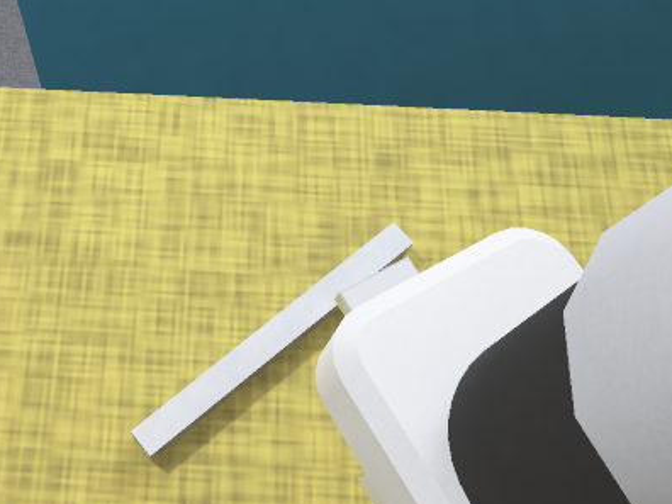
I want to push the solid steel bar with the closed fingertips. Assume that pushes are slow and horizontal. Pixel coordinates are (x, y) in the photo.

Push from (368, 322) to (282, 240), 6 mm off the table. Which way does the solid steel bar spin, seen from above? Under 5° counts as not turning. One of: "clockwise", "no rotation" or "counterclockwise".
counterclockwise
